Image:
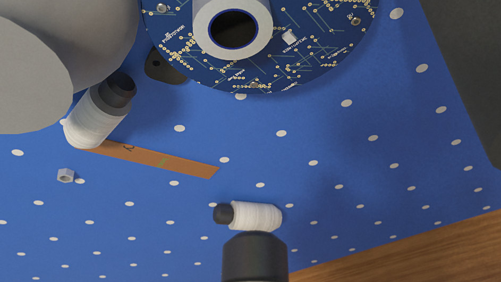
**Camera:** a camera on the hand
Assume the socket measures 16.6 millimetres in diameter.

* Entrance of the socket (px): [233, 30]
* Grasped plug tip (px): [255, 239]
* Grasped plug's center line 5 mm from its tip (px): [255, 259]
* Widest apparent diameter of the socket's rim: 46 px
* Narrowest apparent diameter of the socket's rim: 37 px
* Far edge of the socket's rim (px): [235, 47]
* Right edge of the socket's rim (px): [256, 27]
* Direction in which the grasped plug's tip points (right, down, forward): [0.00, -0.81, 0.58]
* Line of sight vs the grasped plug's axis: 68°
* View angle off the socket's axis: 39°
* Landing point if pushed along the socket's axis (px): [233, 30]
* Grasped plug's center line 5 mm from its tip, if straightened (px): [256, 258]
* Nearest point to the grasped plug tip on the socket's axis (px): [254, 239]
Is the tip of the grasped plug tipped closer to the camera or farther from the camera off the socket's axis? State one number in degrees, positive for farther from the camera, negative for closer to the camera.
0
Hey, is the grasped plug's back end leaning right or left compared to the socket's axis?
Left
